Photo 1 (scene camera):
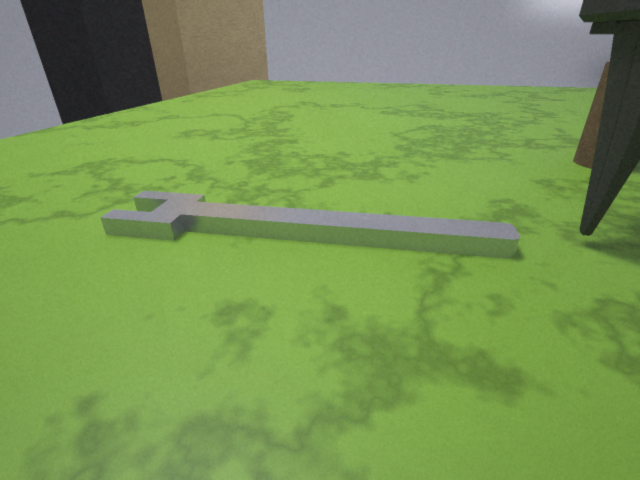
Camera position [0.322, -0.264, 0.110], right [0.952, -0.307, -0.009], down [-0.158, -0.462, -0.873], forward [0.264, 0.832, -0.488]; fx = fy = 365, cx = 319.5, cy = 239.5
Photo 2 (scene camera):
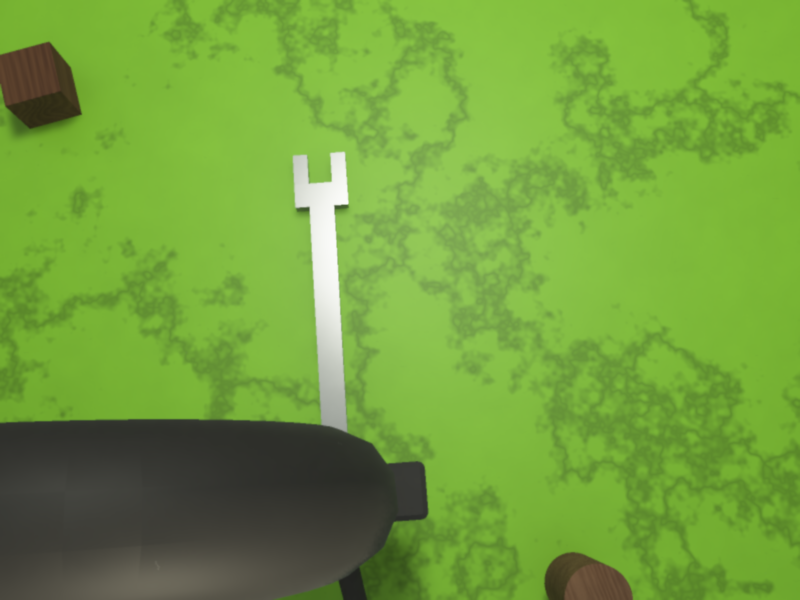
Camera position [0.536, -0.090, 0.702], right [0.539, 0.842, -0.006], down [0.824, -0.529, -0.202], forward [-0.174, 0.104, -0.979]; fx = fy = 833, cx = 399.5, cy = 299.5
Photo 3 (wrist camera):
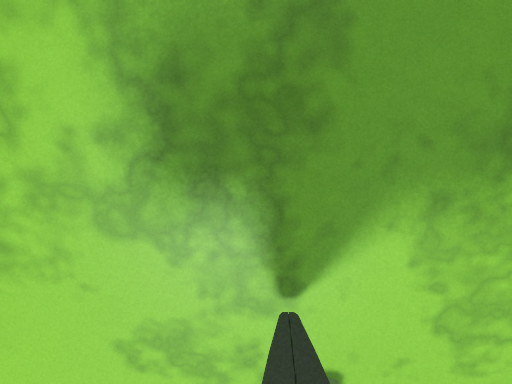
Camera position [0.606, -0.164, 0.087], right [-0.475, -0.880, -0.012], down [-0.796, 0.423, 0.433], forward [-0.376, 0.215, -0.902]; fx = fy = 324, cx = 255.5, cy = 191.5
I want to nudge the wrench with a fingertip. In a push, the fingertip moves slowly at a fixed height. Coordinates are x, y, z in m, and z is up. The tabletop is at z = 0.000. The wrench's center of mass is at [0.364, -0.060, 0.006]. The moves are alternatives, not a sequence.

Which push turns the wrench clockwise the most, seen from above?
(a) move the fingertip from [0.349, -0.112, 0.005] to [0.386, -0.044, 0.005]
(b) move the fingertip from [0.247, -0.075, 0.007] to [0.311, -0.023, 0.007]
(b)

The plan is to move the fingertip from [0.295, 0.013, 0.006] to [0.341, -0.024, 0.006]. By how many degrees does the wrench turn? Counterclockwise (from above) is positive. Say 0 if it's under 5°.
0

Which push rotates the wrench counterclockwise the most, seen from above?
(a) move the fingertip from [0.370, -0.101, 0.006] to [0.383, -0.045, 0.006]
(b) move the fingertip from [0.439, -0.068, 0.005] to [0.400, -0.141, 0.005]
(a)

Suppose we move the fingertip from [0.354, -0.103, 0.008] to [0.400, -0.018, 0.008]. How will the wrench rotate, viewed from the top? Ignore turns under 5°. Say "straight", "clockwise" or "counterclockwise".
counterclockwise

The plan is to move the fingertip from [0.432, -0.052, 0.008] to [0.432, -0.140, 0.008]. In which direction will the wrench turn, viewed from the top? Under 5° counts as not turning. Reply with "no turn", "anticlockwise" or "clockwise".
clockwise

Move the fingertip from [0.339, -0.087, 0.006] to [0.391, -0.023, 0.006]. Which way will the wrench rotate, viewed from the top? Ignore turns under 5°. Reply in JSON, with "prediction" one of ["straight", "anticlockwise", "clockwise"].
{"prediction": "clockwise"}

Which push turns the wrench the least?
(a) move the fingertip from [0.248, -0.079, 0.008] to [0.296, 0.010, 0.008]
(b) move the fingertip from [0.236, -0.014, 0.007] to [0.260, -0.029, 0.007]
(b)
